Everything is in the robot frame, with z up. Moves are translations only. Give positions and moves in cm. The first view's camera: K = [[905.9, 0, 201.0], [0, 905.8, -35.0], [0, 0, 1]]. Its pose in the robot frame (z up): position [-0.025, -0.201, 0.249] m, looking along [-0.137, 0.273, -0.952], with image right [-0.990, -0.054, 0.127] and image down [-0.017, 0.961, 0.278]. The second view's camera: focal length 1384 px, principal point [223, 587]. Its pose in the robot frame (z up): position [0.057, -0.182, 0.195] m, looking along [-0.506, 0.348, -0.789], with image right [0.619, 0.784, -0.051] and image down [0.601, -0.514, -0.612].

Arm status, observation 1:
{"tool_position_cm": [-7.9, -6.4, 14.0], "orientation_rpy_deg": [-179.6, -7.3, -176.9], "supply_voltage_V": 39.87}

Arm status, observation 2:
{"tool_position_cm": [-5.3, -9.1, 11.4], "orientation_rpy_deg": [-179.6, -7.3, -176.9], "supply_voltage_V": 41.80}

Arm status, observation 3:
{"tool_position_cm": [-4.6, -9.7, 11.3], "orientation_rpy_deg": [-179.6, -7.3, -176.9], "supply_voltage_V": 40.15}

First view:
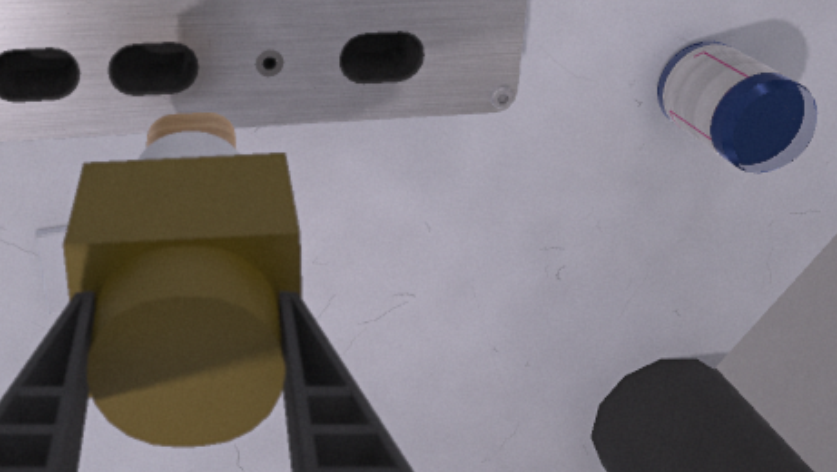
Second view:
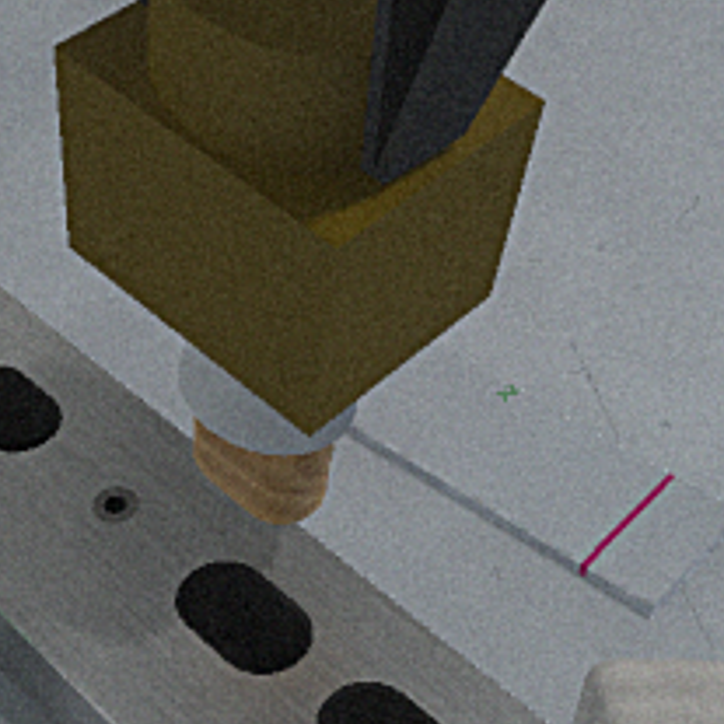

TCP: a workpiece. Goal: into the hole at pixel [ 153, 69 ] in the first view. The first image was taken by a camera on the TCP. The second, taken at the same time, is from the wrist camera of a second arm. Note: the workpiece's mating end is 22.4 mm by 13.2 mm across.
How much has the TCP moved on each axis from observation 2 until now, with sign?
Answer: [0.7, -0.6, -0.1]
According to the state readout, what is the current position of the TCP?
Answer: [-4.6, -9.7, 11.3]
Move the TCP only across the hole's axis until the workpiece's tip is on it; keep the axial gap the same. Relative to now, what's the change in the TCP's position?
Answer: [0.9, -1.1, 0.0]
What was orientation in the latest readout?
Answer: [-179.6, -7.3, -176.9]
